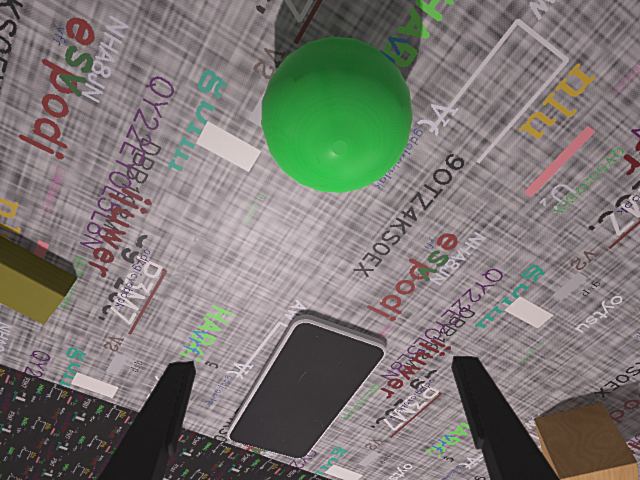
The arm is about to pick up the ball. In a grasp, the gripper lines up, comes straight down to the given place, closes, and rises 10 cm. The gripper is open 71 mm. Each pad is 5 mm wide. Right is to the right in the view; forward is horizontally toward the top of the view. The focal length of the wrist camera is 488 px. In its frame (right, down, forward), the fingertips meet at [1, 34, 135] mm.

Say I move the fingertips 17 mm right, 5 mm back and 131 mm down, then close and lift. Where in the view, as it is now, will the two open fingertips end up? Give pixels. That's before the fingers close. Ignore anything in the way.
[282, 174] and [422, 171]

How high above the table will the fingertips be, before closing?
43 mm

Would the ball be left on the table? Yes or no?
Yes

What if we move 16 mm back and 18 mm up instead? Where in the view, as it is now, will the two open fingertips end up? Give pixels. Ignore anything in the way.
[189, 460] and [458, 455]

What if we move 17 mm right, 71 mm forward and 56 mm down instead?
[258, 50] and [501, 45]

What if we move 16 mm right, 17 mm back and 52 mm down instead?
[270, 292] and [454, 288]

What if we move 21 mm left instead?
[119, 366] and [376, 361]

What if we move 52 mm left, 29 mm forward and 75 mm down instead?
[85, 158] and [276, 154]

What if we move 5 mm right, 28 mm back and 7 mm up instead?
[221, 449] and [461, 444]
